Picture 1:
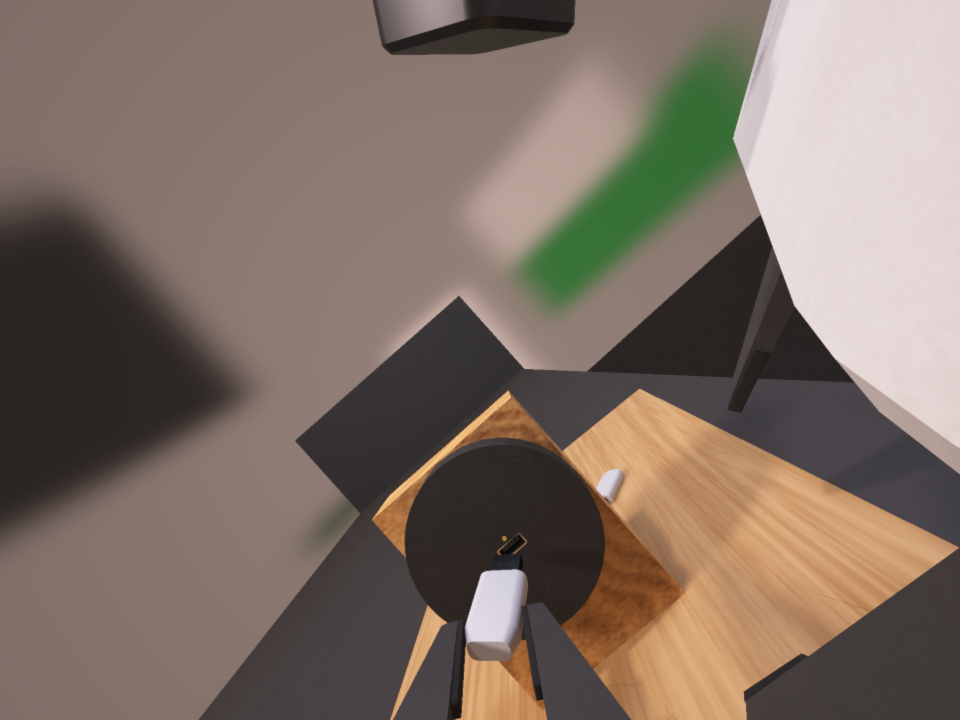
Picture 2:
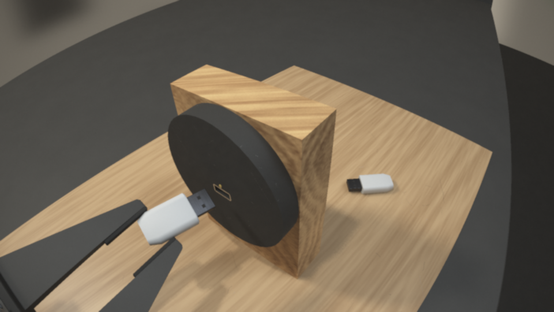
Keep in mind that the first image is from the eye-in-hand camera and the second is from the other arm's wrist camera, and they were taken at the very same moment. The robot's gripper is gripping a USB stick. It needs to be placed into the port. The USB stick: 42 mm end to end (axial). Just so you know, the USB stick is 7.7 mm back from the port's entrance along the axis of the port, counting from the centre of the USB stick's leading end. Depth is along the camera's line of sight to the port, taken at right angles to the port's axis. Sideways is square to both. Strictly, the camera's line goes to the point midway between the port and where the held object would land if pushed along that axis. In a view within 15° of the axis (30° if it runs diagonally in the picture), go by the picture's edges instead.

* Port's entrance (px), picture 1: (512, 546)
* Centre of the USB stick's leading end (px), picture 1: (508, 558)
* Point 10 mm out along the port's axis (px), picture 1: (513, 560)
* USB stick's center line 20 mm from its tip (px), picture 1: (500, 596)
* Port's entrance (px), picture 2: (222, 192)
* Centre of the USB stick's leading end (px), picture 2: (209, 198)
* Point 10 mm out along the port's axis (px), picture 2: (209, 203)
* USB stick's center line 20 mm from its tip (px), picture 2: (178, 215)
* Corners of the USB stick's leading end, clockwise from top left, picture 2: (204, 187), (215, 206), (214, 208), (204, 190)
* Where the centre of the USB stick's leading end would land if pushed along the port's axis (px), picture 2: (219, 190)
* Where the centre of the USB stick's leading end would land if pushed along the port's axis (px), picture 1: (508, 548)
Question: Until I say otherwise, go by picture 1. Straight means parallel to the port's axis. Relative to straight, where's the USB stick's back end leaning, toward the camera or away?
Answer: It's leaning away from the camera.
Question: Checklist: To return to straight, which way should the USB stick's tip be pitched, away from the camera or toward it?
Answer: The tip should be pitched 6.6° away from the camera.
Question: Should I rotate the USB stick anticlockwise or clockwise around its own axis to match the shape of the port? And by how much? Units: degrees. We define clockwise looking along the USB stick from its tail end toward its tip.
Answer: Anticlockwise, 29.1°
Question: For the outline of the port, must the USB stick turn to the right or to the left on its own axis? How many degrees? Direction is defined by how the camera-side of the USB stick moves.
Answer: Left, 29.1°
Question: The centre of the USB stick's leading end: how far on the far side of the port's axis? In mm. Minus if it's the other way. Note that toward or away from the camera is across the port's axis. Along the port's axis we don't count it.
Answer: 0.6
